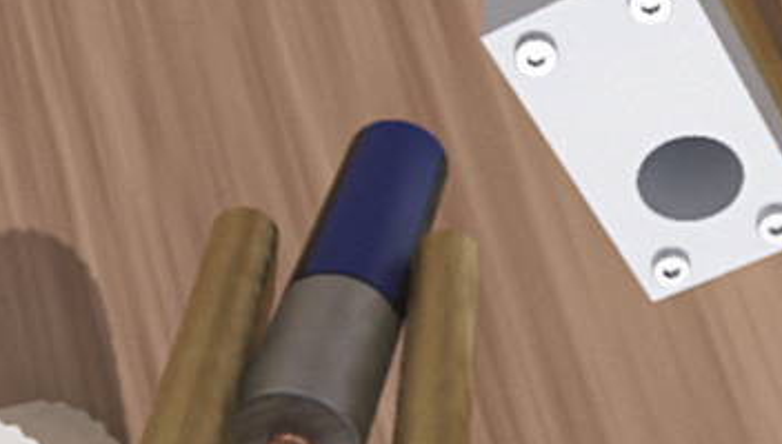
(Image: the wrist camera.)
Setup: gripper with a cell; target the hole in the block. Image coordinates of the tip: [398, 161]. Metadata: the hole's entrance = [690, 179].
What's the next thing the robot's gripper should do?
Swing the cell's rear end 7° to the right and 3° away from the viewer, pivoting on its tip. Move the cell 41.2 mm to the right and 9.6 mm away from the viewer. Then guide it straight in.

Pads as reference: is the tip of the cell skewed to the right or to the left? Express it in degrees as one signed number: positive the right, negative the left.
7

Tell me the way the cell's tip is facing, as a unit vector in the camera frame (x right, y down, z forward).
[0.11, -0.43, 0.90]

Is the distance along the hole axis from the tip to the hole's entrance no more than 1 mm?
No

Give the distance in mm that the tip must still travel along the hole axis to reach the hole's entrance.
6.0 mm

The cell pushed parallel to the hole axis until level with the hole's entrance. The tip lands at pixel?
[402, 136]

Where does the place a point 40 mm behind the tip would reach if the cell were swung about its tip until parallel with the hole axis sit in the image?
[366, 386]

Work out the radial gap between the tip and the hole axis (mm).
42.3 mm
